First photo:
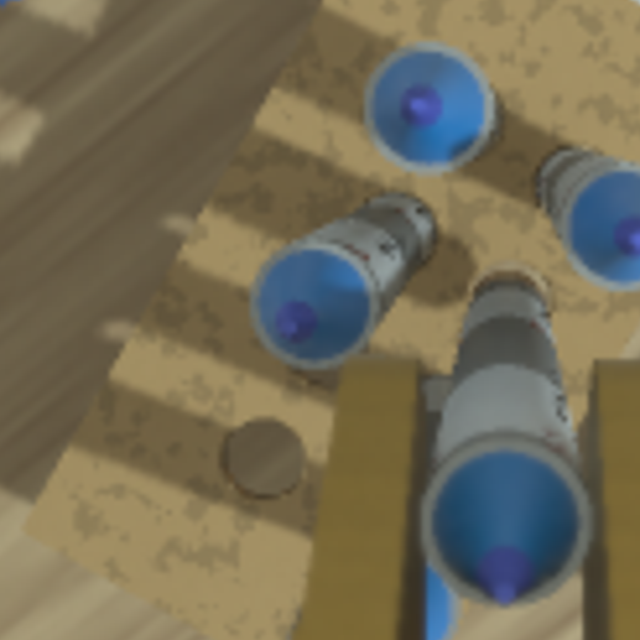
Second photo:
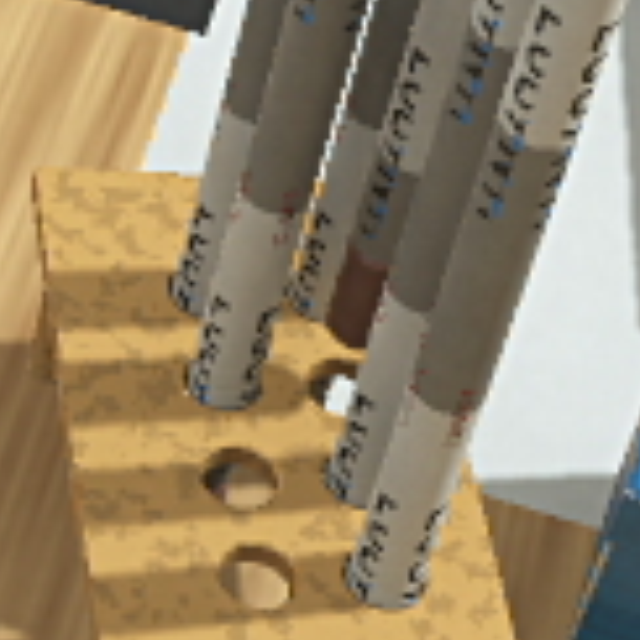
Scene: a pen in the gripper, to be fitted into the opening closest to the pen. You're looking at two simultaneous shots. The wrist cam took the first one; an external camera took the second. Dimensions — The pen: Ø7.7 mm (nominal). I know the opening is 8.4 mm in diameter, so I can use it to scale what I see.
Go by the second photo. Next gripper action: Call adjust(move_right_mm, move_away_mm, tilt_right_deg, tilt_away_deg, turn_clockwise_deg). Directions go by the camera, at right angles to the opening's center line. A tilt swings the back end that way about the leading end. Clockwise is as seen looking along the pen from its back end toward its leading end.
adjust(0.1, 0.2, 0, 0, 0)
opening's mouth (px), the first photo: [509, 301]
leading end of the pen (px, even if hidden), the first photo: [507, 308]
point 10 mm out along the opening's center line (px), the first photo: [509, 309]
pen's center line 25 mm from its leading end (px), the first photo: [507, 329]
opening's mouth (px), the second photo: [342, 385]
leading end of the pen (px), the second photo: [357, 331]
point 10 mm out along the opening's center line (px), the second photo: [361, 322]
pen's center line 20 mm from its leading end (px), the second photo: [398, 201]
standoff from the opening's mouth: 8.7 mm
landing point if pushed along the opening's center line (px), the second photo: [340, 385]
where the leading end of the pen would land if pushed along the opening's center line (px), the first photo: [507, 301]
